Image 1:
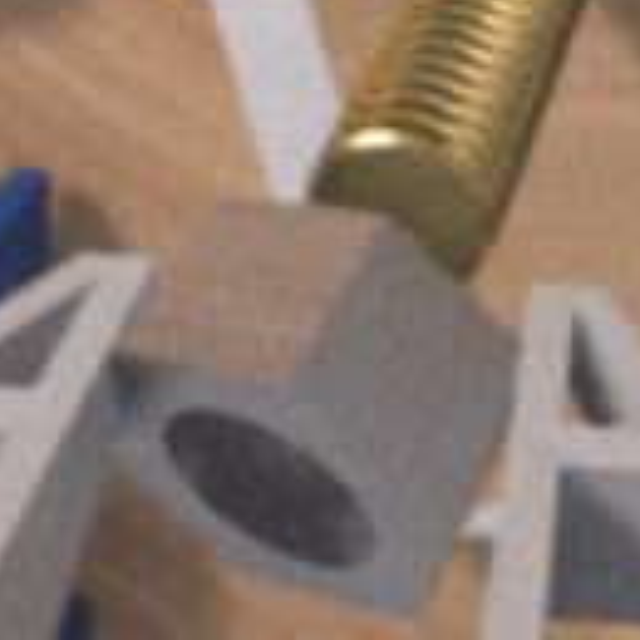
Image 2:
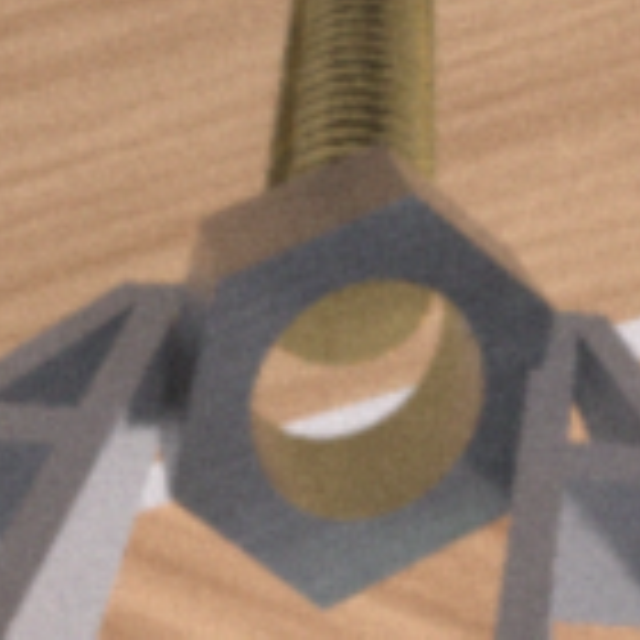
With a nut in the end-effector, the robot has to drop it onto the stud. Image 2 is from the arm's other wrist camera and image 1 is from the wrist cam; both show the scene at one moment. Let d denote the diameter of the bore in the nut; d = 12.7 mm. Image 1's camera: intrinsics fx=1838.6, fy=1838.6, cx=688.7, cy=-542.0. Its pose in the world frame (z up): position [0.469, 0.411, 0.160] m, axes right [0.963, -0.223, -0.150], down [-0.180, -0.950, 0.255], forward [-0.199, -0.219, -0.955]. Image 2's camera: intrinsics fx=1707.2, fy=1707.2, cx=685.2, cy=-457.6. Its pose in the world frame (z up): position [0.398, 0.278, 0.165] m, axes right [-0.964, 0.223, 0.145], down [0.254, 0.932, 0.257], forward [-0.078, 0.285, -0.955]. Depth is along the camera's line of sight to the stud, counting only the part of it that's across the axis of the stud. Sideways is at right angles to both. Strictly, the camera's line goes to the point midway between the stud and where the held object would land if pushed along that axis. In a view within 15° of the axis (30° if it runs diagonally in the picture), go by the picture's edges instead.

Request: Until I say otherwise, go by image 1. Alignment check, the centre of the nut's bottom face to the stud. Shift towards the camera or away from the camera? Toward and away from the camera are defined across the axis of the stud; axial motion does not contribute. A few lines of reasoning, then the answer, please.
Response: Image 1: leading end at [366, 318], stud at [395, 223]
Image 2: leading end at [338, 327], stud at [343, 293]
Let g be the gap along the axis, d the offset away from image 1's camera, and s the offset to the right in image 1
s ≈ 0.8 mm
In image 1 it looks 5.1 mm out along the axis: 0.66 g + 0.75 d = 5.1
In image 2 it looks 1.8 mm out along the axis: 0.62 g - 0.75 d - 0.23 s = 1.8
Solving: g = 5.5 mm, d = 1.9 mm
Answer: towards

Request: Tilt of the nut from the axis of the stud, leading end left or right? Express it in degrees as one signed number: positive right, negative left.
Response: 5

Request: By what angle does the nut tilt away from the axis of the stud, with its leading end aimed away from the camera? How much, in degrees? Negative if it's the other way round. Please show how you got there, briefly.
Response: If it were straight, the nut would be seen about 44° from end-on
It's seen about 64° from end-on
Its rear end leans 64 - 44 = 20° away from the camera, so its leading end points towards the camera
Answer: -20
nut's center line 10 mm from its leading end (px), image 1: [270, 486]
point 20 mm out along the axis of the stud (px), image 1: [270, 493]
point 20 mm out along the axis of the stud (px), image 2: [326, 552]
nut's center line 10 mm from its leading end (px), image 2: [369, 397]
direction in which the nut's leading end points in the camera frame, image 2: [-0.36, 0.04, 0.93]
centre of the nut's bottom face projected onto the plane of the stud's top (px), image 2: [343, 266]
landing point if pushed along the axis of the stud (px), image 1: [396, 252]
